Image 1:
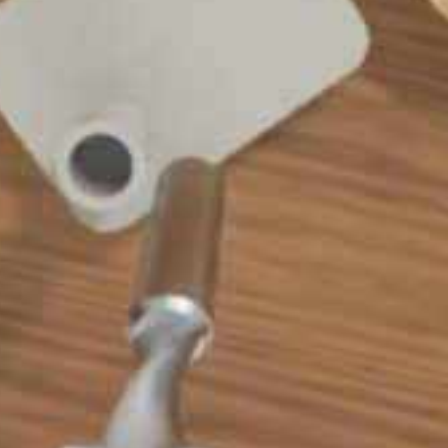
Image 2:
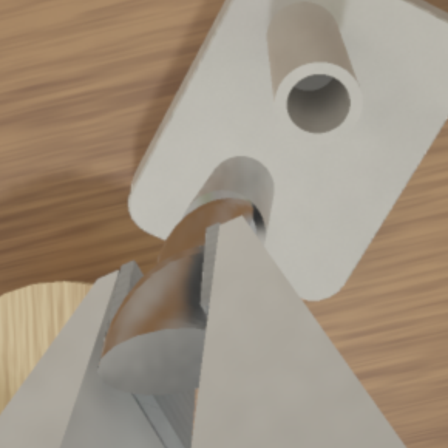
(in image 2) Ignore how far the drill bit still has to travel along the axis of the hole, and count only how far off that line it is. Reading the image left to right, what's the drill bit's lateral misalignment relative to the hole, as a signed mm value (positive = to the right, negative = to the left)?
-17 mm
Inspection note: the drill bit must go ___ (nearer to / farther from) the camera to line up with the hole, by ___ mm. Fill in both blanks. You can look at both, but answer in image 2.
Nearer to, 6 mm
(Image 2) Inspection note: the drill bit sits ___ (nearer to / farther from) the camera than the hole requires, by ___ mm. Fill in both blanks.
Farther from, 6 mm
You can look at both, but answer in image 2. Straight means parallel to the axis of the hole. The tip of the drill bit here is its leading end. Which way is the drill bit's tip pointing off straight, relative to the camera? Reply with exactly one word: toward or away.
away
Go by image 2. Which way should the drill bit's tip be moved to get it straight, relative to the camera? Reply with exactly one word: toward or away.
toward
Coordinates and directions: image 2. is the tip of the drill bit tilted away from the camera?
yes
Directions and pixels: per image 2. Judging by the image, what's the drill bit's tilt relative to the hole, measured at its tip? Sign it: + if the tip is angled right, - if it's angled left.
2°
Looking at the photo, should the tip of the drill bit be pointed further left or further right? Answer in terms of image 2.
It should be pointed further left.
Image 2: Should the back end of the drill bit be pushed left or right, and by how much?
Right, 2°
